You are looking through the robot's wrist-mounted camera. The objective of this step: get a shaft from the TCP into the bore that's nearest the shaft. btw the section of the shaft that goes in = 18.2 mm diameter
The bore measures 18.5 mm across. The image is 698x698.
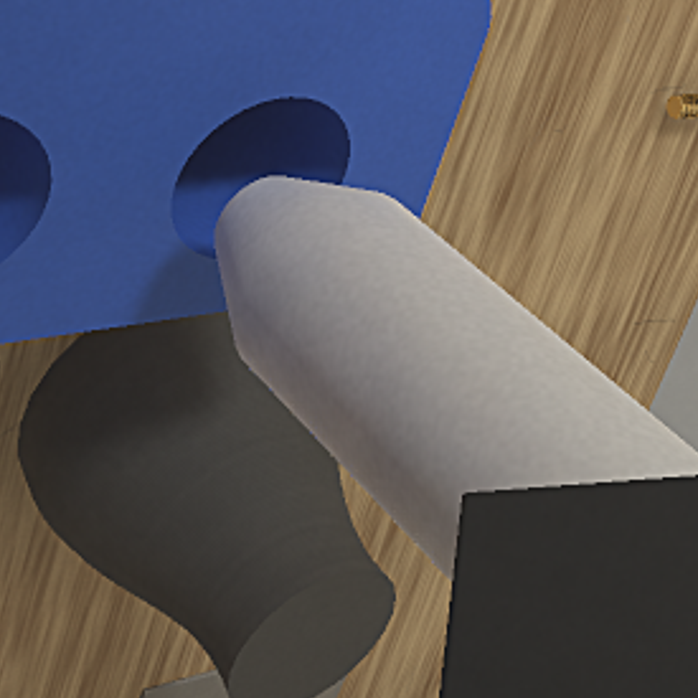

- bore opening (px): x=263, y=179
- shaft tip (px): x=260, y=222

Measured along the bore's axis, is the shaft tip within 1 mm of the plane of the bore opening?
no
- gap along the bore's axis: 8.2 mm
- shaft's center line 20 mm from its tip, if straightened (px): x=372, y=366
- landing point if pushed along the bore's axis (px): x=220, y=170

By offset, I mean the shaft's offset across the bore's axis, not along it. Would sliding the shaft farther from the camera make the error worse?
No

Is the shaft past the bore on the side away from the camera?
No

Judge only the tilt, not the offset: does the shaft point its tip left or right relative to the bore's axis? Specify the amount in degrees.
6° left
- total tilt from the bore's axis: 6°
